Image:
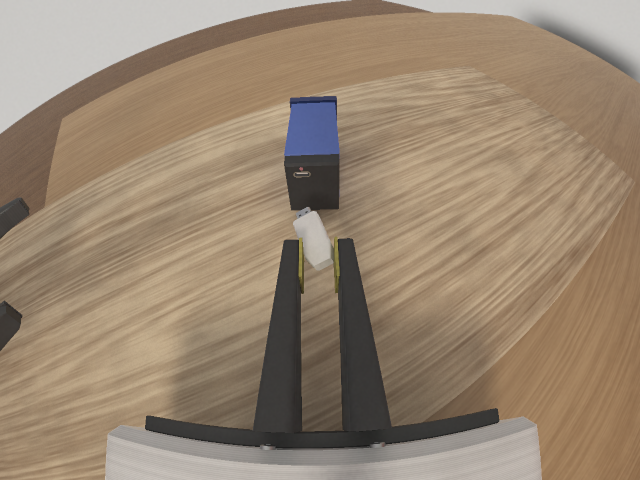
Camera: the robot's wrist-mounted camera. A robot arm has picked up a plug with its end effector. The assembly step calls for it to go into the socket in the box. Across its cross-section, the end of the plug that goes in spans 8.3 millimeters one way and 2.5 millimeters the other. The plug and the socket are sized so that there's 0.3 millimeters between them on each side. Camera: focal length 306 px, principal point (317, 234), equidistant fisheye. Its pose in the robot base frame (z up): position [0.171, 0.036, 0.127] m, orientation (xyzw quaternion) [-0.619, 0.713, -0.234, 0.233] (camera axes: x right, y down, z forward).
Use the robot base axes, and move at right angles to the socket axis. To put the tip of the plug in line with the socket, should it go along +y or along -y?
+y
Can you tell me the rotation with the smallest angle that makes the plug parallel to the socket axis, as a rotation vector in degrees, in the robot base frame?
[-1, -4, -17]
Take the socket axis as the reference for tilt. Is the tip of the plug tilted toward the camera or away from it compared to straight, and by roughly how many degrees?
Away from the camera, 6°
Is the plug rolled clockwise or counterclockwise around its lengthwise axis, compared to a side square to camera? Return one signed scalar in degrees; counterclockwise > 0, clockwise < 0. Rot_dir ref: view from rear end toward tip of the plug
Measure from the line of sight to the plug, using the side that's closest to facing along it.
+8
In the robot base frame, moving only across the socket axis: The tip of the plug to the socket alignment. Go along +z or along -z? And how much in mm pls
0.2 mm +z
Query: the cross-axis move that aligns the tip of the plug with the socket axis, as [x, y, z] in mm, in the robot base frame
[0.2, 1.4, 0.2]
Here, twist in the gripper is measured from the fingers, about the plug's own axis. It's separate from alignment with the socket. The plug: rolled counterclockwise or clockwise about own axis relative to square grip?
Counterclockwise
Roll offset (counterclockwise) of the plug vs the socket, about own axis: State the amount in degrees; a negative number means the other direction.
+19
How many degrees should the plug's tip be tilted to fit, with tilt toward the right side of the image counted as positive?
16°
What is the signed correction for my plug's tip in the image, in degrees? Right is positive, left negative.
16°
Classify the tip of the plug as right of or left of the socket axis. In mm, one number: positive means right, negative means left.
+1.4
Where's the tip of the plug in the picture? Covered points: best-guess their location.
(302, 211)
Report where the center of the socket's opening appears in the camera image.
(301, 174)
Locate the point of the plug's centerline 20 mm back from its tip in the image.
(313, 238)
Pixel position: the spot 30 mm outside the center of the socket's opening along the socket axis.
(299, 212)
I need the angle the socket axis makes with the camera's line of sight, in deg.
40
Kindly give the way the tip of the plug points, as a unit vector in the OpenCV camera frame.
[-0.29, -0.69, 0.66]
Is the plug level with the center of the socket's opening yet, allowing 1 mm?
No
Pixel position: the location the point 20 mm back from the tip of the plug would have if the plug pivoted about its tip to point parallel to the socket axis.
(301, 242)
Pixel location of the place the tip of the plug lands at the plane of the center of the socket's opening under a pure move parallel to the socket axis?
(304, 174)
